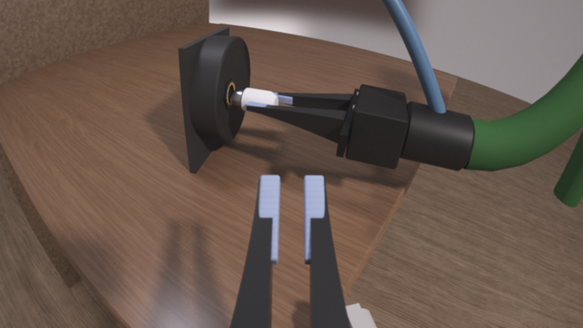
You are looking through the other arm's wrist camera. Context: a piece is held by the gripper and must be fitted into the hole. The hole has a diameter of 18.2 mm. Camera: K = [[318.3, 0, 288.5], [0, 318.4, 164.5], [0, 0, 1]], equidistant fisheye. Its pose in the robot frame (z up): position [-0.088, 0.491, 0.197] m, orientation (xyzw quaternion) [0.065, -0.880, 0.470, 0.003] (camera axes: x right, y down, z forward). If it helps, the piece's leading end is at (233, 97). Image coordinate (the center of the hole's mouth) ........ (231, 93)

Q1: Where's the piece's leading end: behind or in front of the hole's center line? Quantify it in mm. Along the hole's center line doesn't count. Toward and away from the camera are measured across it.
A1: Hard to tell from this view: somewhere between 6 mm in front and 8 mm behind. A closer look or another angle would help.
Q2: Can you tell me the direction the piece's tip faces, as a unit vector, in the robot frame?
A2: [0.98, -0.18, 0.00]
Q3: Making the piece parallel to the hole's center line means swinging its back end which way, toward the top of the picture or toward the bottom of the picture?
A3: up
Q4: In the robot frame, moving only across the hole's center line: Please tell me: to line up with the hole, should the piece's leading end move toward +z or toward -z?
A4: +z
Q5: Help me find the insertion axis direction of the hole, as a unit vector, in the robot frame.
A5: [1.00, -0.06, 0.00]
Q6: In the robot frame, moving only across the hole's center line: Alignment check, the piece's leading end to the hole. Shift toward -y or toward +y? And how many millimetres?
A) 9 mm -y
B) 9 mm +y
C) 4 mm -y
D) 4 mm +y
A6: C
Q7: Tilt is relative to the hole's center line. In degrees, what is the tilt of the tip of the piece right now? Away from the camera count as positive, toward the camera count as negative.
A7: +6°
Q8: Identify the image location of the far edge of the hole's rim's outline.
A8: (233, 94)
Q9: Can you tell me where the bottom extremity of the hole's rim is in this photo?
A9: (229, 102)
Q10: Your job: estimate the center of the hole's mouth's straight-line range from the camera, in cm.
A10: 32.1 cm
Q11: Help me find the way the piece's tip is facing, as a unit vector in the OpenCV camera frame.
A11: [-0.96, -0.21, 0.20]
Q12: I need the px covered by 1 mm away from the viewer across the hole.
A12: 0.3
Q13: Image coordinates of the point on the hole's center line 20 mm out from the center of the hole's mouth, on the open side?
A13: (250, 95)
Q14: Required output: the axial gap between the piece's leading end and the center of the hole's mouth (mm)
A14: 3
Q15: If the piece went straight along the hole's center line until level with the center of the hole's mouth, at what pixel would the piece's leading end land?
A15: (229, 96)
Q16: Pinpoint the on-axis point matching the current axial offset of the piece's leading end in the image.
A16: (234, 94)
